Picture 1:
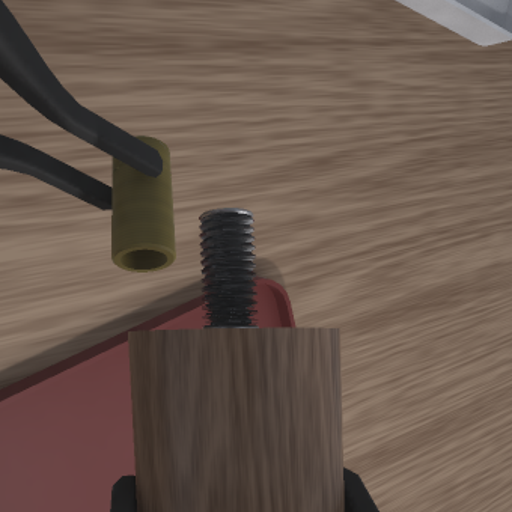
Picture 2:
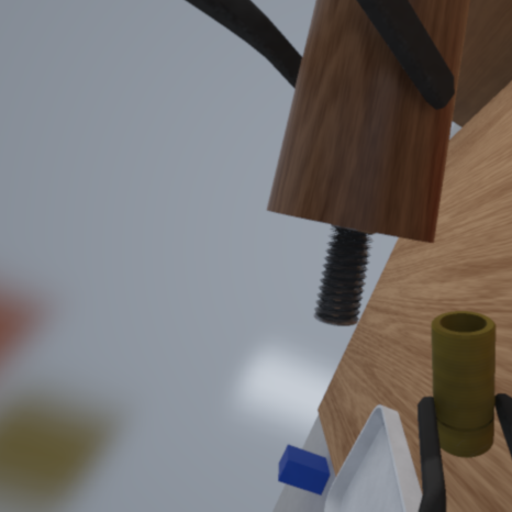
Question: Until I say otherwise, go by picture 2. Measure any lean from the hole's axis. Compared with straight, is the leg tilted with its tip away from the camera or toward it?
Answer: It's tilted with its tip toward the camera.
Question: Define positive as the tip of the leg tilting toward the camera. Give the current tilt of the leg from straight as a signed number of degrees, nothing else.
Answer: 9
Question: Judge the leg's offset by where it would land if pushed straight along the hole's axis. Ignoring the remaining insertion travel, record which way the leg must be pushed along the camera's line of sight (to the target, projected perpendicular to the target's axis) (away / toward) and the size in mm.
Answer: Away, 1.7 mm
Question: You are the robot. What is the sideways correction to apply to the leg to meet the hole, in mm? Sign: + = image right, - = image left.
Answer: +22.6 mm
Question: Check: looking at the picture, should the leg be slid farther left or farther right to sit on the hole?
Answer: Farther right
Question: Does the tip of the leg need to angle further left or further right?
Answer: Further right
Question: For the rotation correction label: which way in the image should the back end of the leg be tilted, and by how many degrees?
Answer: Left, 13°
